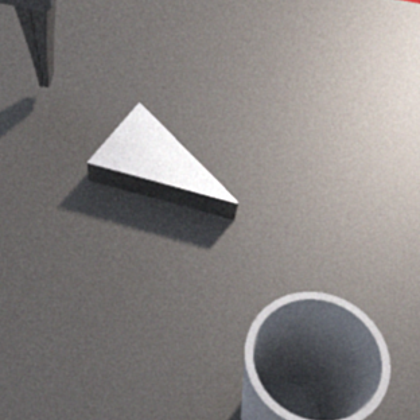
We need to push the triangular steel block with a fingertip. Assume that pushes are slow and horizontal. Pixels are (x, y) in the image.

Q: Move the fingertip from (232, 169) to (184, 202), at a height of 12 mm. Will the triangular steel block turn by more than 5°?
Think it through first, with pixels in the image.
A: In the image, it goes mostly left.
The center of mass is at (153, 164).
The push's line passes below the center of mass.
Pushing left, below the center of mass, turns it clockwise.
Answer: Yes.
